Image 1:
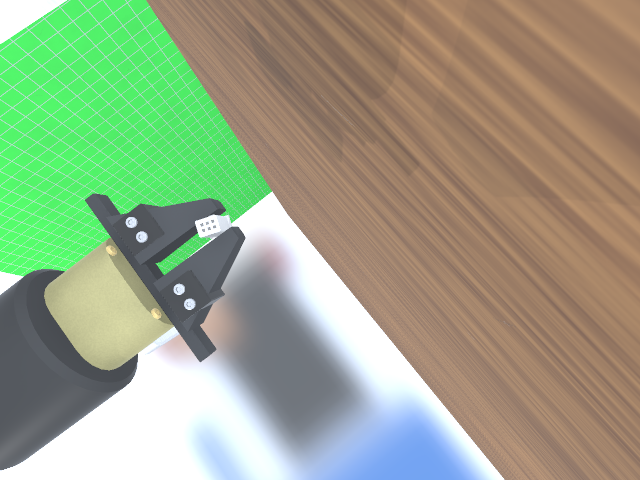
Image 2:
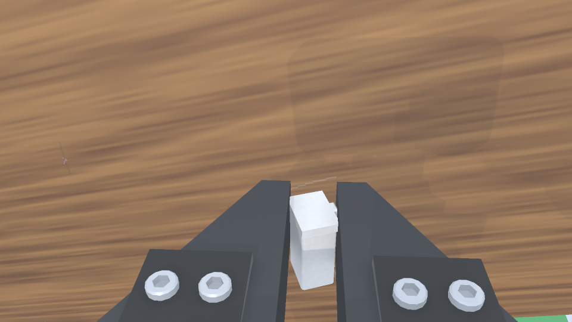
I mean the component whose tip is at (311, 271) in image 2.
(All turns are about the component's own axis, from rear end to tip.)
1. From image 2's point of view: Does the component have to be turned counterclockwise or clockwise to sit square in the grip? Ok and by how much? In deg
19 degrees clockwise
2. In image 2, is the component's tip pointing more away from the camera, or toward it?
Away
